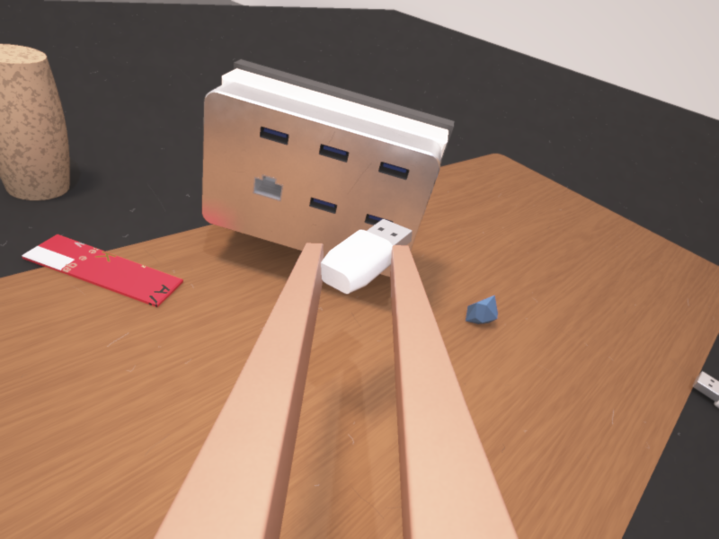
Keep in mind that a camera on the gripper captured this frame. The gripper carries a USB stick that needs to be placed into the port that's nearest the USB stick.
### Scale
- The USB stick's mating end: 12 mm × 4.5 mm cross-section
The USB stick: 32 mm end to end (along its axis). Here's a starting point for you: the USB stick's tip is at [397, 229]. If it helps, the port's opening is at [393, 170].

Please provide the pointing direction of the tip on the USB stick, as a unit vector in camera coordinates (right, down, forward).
[0.63, -0.50, 0.59]

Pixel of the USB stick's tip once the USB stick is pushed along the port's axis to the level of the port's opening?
[409, 180]

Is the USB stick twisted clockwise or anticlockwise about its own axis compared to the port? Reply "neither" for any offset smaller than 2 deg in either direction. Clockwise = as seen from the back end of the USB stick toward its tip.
anticlockwise

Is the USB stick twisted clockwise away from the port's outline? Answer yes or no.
No

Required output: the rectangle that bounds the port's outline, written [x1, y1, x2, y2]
[377, 161, 409, 180]

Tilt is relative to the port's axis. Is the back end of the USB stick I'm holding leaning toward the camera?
No.

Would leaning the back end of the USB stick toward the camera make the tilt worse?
No

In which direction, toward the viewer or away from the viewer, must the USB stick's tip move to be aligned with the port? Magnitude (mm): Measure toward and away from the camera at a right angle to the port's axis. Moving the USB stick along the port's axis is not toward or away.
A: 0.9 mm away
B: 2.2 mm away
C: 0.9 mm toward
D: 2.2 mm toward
D

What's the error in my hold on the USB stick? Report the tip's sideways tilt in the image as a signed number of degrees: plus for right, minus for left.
27°

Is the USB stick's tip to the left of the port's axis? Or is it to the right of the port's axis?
right

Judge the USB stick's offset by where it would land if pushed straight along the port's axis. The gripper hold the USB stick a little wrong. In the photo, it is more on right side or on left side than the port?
Right side
